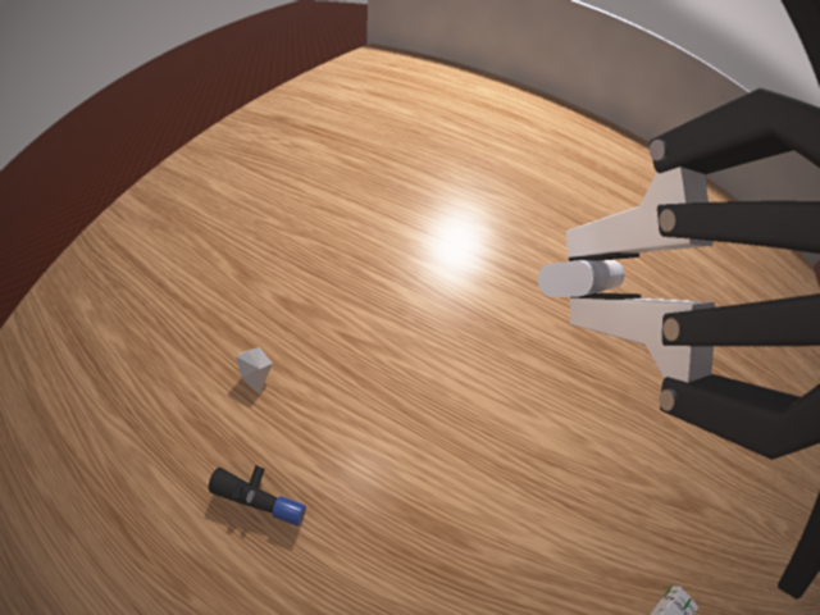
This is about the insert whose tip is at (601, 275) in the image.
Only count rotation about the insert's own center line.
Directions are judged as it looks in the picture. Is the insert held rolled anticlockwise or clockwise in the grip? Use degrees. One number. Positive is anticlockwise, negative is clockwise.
2
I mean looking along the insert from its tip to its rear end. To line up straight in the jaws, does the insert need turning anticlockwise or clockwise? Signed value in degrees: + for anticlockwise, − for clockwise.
2
